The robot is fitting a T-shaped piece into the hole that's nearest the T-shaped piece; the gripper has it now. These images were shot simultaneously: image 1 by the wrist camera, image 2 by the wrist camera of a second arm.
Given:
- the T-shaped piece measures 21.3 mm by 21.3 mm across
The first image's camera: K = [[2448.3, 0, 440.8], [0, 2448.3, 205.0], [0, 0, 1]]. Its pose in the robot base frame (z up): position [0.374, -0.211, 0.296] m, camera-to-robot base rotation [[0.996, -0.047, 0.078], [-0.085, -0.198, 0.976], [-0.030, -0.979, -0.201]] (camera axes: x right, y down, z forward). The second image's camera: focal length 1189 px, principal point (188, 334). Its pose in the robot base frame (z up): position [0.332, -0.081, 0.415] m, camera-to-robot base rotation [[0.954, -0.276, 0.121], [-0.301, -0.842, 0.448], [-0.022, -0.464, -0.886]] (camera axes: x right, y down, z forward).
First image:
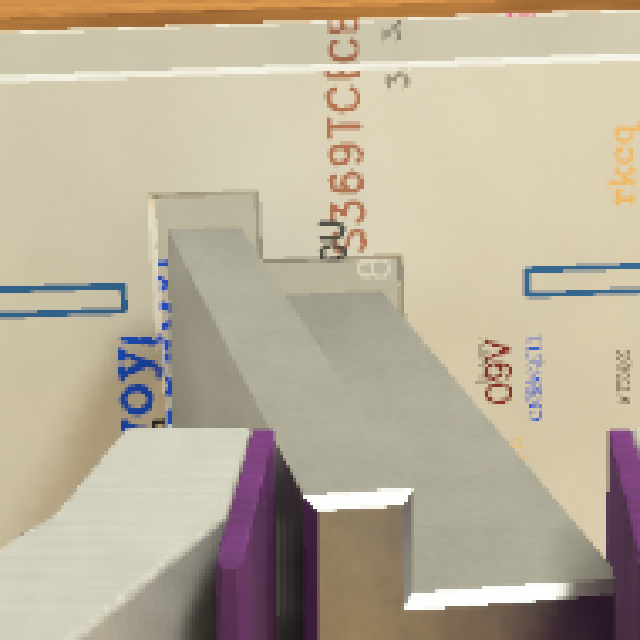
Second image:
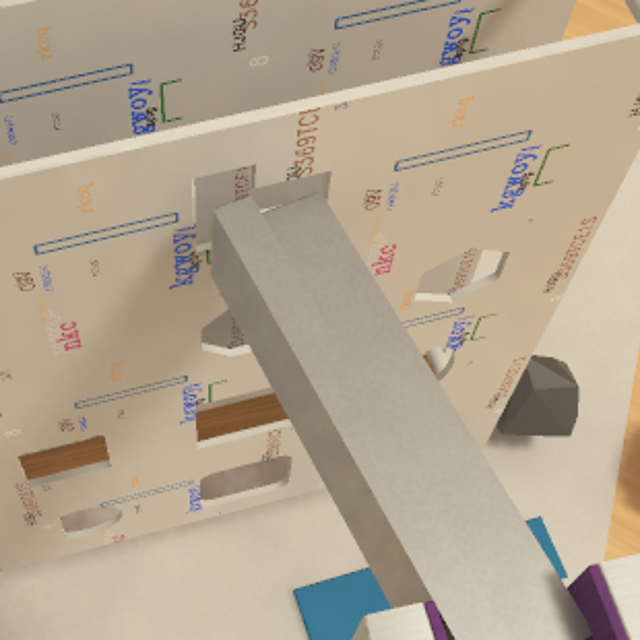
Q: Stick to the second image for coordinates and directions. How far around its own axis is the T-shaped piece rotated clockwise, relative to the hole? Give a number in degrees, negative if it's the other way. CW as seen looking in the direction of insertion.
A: 2
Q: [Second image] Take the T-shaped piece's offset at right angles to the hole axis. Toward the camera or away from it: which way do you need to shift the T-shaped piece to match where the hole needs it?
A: Toward
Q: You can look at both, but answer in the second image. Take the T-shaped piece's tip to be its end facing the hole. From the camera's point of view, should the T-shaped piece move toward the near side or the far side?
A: Toward the near side.
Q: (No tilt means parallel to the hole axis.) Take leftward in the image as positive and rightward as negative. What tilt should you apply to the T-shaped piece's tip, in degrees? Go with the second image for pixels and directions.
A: -10°
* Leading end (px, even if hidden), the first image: (275, 327)
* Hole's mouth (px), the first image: (279, 312)
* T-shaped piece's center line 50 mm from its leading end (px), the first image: (363, 473)
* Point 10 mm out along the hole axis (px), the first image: (276, 337)
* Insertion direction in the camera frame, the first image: [-0.04, -0.20, 0.98]
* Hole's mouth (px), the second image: (261, 204)
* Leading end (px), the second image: (264, 220)
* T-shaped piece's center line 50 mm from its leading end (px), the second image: (401, 454)
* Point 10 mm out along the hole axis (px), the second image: (277, 249)
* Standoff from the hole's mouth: 2.8 mm
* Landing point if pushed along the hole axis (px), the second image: (259, 207)
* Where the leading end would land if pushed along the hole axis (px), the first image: (276, 320)
